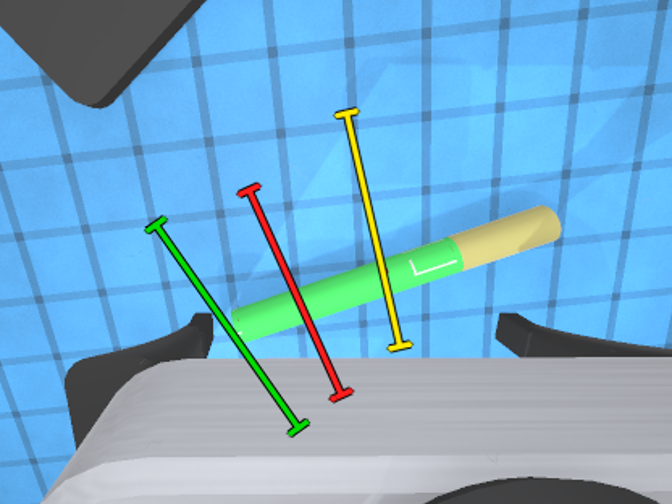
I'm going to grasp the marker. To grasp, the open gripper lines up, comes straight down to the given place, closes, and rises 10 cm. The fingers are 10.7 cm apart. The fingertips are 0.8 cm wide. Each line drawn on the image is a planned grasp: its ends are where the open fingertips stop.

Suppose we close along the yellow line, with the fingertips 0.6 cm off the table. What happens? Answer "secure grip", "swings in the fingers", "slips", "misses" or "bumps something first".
secure grip
